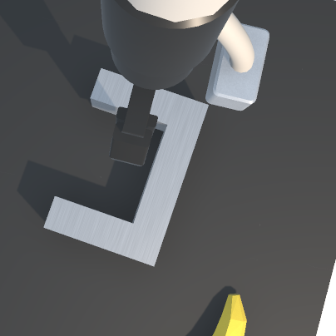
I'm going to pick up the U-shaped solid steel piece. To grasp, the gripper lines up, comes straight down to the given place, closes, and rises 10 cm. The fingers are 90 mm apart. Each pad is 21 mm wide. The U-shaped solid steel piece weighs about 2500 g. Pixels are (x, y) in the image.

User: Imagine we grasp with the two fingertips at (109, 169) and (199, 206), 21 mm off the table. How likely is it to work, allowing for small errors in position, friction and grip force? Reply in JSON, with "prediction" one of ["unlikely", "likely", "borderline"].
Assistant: {"prediction": "borderline"}
